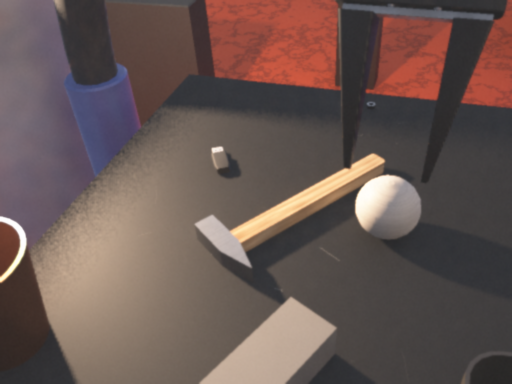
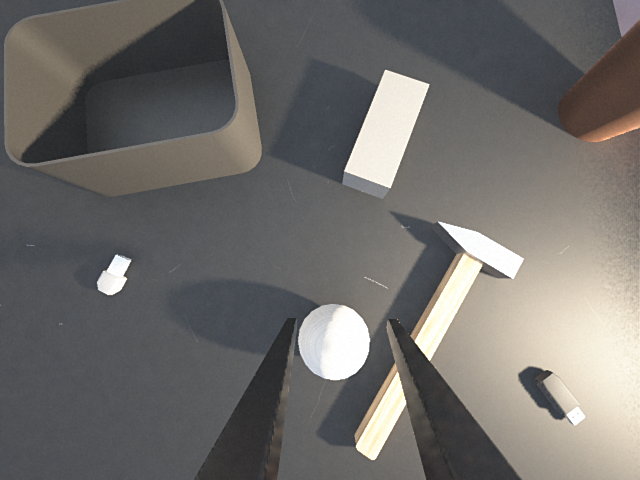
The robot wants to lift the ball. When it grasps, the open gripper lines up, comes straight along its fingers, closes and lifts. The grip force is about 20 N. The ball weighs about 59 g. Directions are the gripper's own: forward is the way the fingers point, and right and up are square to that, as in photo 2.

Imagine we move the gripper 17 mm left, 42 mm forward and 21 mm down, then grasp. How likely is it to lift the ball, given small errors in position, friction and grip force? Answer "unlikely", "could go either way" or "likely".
unlikely

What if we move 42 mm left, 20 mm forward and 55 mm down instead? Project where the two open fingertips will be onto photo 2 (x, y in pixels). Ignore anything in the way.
[249, 361] and [321, 362]

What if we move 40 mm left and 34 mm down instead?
[240, 362] and [323, 363]
